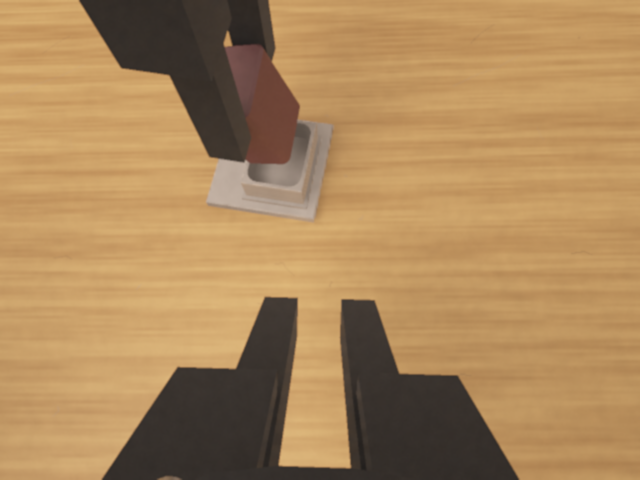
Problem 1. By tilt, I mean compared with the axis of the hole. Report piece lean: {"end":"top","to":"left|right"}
{"end":"top","to":"left"}

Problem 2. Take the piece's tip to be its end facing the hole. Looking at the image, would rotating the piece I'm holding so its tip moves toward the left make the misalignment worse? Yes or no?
No

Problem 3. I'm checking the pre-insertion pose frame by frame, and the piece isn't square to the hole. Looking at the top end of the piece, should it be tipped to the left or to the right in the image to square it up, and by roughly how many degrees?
To the right, about 16°

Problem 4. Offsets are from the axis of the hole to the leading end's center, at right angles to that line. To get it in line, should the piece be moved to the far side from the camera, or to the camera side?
To the camera side, 2.4 mm.
